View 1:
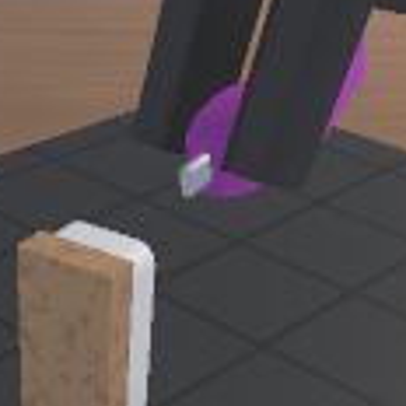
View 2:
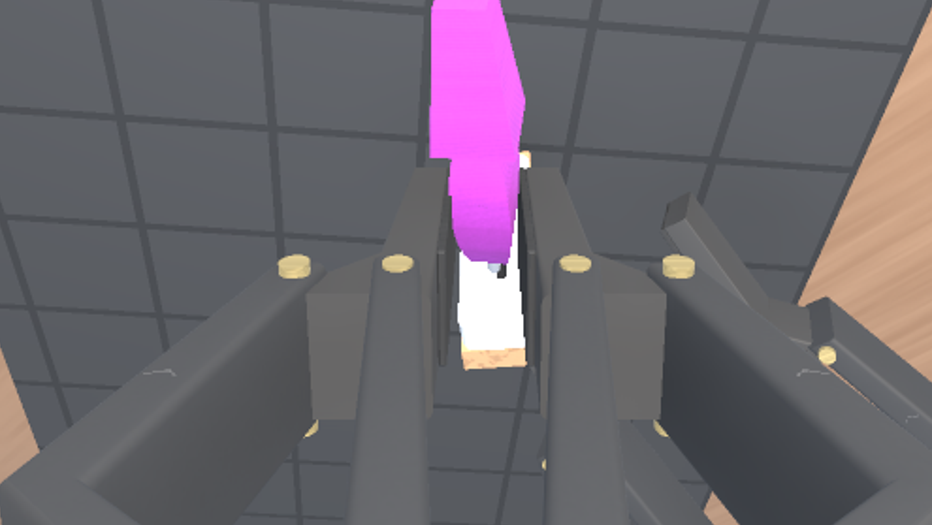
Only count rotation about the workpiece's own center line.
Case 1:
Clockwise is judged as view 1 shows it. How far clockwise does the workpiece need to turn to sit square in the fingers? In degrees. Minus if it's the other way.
8
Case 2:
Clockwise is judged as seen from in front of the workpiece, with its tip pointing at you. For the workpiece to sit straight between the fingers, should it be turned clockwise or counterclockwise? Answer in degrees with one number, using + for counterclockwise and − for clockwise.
-8
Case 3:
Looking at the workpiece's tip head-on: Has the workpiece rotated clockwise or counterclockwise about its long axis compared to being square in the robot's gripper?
counterclockwise
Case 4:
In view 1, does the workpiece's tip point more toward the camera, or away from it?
toward
